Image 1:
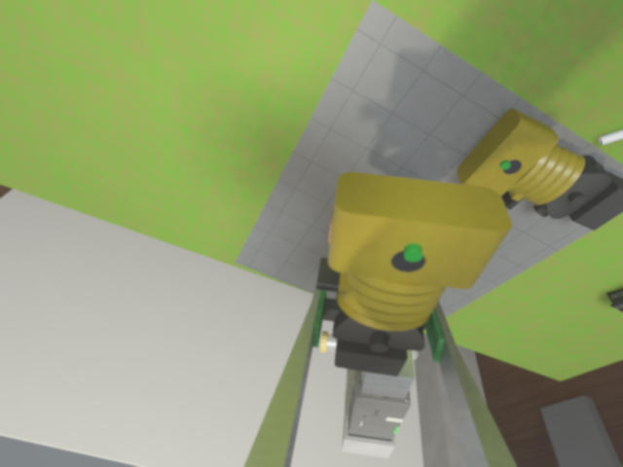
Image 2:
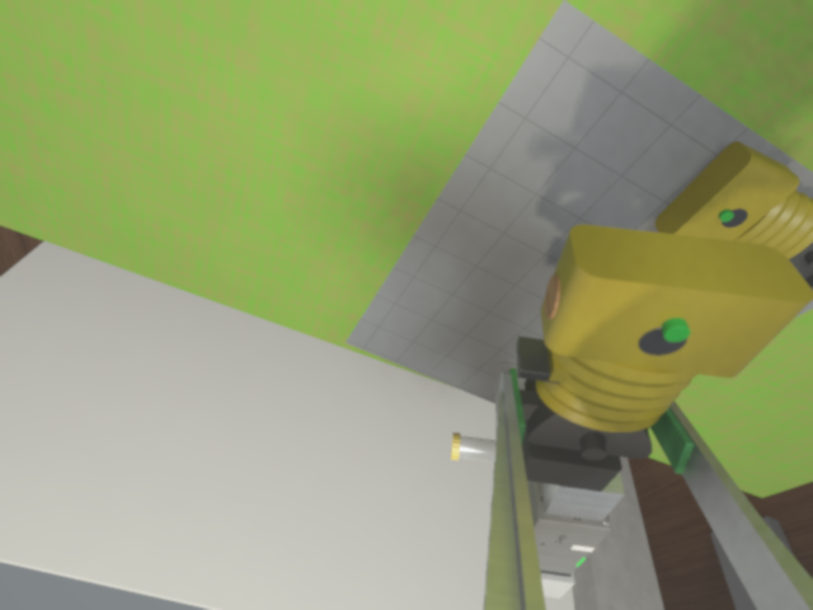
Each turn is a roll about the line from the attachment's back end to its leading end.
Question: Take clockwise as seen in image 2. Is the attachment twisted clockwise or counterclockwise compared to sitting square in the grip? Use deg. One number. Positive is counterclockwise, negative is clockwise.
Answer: 0
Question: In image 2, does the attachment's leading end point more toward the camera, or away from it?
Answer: away
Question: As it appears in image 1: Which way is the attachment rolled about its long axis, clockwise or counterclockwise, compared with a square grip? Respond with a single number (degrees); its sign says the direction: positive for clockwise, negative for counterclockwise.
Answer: 0
